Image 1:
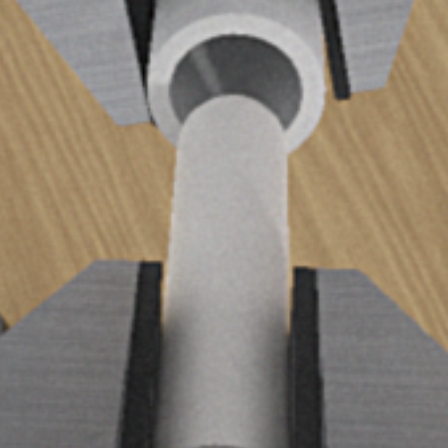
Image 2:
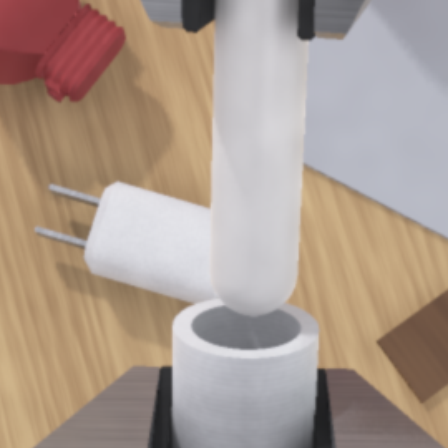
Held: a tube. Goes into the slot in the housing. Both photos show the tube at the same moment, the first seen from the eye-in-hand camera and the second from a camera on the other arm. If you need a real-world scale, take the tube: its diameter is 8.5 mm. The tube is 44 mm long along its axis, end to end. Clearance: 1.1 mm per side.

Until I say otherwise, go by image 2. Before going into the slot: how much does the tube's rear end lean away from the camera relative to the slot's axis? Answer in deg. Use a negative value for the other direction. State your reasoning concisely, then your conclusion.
Tip at (252, 311)
20 mm back along its center line: (258, 113)
If it were straight, that would be at (258, 113)
The difference has a component of 0.0 px closer to the camera
At about 2.73 px/mm, that's 0.0 / 2.73 = 0.0 mm
Its rear end leans asin(0.0 / 20) = 0° that way
=> 0
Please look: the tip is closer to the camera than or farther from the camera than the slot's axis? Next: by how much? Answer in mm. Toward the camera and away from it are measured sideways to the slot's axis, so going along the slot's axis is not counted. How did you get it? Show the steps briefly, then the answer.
Image 2: tip at (252, 311), slot at (246, 325)
Image 1: tip at (233, 122), slot at (235, 92)
Let g be the gap along the axis, d the offset away from image 2's camera, and s the offset to the right in image 2
s ≈ 0.6 mm
In image 2 it looks 1.5 mm out along the axis: 0.91 g + 0.42 d = 1.5
In image 1 it looks 2.4 mm out along the axis: 0.5 g + 0.85 d + 0.16 s = 2.4
Solving: g = 0.5 mm, d = 2.4 mm
=> farther, 2.4 mm
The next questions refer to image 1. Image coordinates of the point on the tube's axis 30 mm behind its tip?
(224, 355)
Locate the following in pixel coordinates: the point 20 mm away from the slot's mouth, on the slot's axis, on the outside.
(230, 234)
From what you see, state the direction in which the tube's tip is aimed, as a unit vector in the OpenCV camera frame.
[0.04, -0.48, 0.88]
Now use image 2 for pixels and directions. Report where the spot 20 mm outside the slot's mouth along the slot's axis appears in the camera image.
(252, 124)
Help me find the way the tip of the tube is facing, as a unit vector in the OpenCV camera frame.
[-0.03, 0.94, 0.34]
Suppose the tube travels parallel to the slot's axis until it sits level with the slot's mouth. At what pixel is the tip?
(252, 315)
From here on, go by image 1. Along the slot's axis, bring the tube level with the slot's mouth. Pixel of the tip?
(233, 119)
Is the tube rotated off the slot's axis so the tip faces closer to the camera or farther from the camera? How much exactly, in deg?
0 deg
